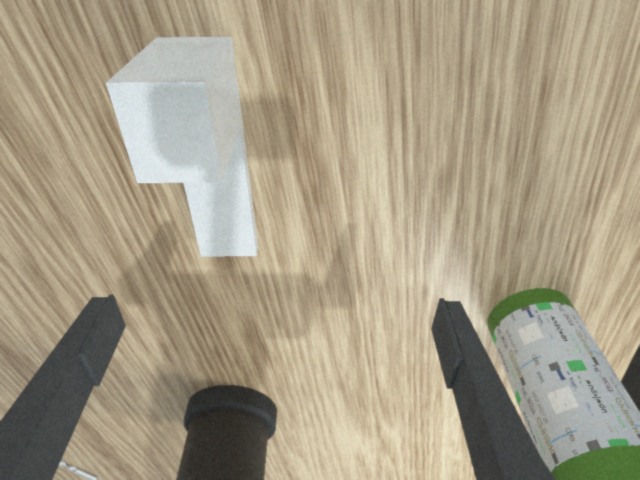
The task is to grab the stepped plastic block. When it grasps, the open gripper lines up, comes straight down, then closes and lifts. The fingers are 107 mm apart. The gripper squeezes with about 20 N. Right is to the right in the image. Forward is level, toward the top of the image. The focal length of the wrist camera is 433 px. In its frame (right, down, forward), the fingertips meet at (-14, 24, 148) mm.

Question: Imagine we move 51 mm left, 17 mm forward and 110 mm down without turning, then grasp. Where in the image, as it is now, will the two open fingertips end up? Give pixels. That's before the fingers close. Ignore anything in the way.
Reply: (86, 126) and (295, 130)

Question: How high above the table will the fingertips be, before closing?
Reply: 24 mm

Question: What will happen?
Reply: It's held firmly, and lifts cleanly.
